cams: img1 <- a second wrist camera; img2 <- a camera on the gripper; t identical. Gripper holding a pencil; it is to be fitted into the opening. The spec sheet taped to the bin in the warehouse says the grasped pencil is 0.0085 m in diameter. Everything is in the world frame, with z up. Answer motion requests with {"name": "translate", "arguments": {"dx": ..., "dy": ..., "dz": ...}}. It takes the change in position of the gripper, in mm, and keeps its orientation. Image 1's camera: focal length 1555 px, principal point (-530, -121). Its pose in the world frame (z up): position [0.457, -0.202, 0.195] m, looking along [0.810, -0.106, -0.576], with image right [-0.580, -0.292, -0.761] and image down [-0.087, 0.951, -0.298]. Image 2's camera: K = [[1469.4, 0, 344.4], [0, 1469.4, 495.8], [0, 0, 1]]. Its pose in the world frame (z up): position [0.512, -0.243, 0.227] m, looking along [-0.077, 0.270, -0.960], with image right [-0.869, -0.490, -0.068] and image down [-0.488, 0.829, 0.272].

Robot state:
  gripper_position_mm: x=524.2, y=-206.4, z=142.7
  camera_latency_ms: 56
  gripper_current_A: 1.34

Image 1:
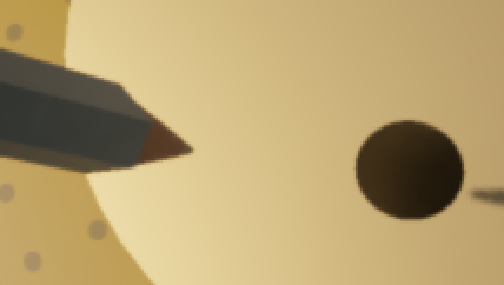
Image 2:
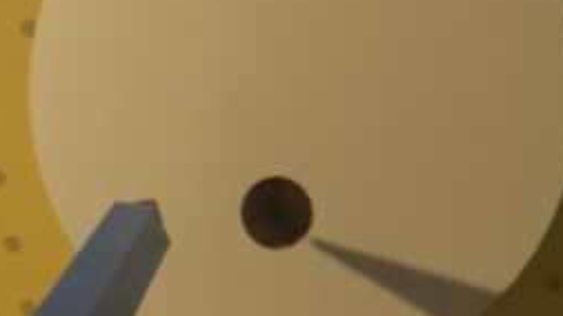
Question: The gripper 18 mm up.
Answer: {"name": "translate", "arguments": {"dx": 0.0, "dy": 0.0, "dz": 18.0}}
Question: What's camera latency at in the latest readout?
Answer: 56 ms
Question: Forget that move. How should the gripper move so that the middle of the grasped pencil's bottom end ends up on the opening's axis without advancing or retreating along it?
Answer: {"name": "translate", "arguments": {"dx": -12.7, "dy": -4.2, "dz": 0.0}}
